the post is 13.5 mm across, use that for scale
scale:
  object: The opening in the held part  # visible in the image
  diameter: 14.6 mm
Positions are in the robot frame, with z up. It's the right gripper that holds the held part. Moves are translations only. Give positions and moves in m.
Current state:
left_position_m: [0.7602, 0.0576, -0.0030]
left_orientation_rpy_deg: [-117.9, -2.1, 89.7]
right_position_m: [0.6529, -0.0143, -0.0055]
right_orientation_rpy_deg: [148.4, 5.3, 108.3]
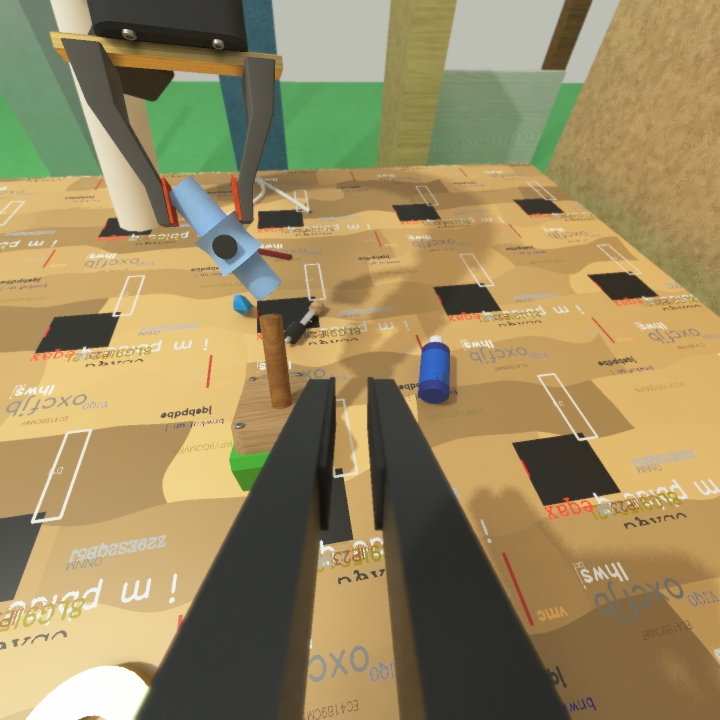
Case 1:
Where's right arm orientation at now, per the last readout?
[148.4, 5.3, 108.3]
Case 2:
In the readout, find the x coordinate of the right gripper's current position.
0.6529
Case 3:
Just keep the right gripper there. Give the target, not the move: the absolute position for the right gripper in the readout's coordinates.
[0.6529, -0.0143, -0.0055]
